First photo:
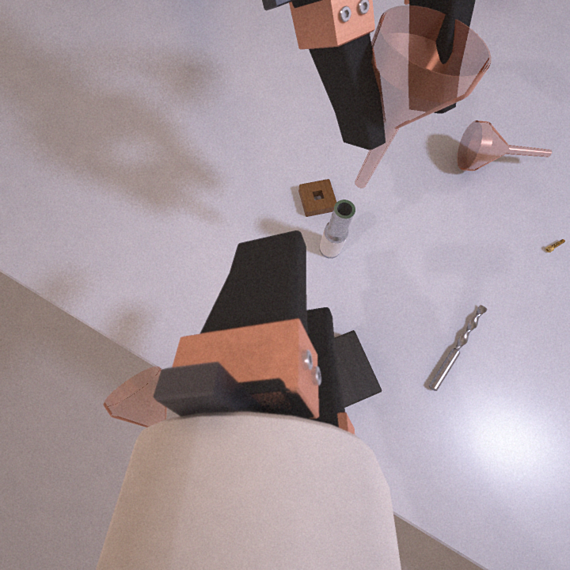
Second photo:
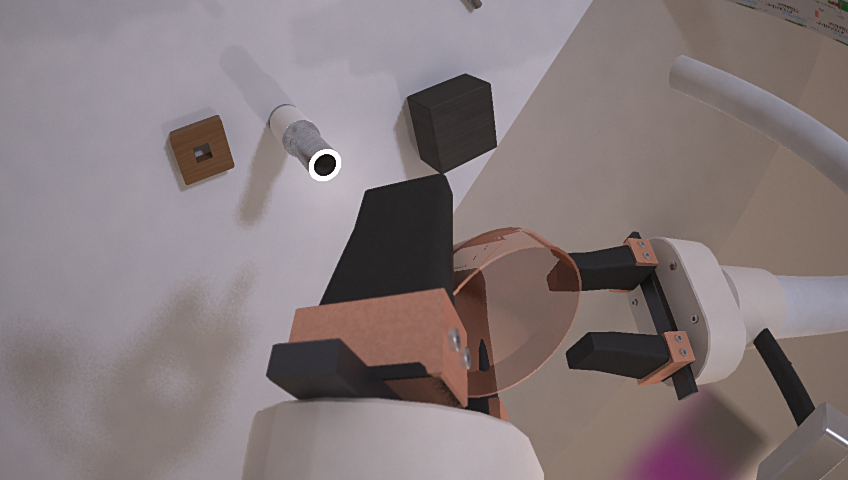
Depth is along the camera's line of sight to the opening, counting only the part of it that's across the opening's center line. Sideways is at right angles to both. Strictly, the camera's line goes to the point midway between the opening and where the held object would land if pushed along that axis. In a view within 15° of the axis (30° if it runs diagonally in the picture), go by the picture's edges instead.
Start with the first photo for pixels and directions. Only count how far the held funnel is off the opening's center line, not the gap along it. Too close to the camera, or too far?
Too close.

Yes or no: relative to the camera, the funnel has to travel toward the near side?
No

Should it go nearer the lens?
No

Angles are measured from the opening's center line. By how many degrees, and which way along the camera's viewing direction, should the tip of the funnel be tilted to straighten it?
11° away from the camera

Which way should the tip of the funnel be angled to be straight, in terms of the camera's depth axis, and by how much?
Away from the camera, 11°

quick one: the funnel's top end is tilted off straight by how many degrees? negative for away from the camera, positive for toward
-11°

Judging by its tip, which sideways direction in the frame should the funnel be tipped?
Right
